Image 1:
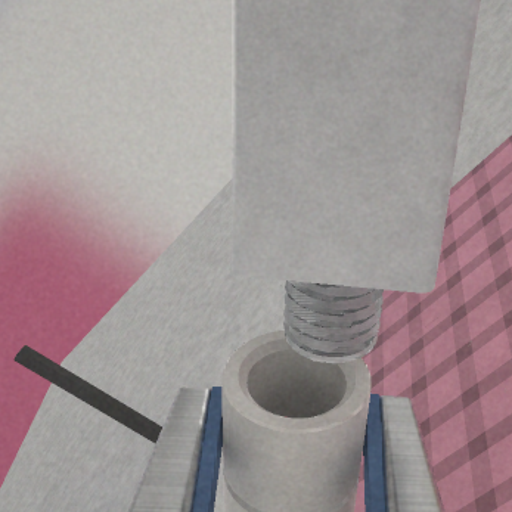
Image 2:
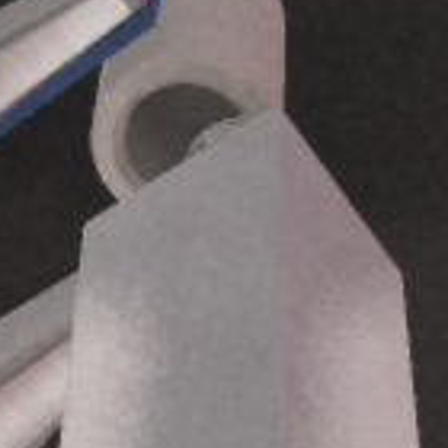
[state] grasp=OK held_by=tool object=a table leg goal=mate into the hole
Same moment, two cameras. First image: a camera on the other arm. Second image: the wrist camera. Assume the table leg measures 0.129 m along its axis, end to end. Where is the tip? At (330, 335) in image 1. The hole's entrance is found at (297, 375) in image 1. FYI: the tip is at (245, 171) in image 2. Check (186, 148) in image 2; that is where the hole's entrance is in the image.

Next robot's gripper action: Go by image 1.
Swing the table leg's back end 2° nearer to the camera, pivoting on its tip. Move the table leg 5 mm to the left and 6 mm nearer to the camera. Then guide it straight in.
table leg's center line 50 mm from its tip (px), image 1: (355, 31)
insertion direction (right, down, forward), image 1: [-0.07, 0.80, 0.60]
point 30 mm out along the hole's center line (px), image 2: (173, 286)
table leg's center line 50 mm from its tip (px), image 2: (244, 415)
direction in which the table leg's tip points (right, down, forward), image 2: [-0.03, -0.72, 0.70]
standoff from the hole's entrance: 4 mm
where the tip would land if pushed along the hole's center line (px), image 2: (246, 153)
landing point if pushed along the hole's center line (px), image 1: (328, 354)
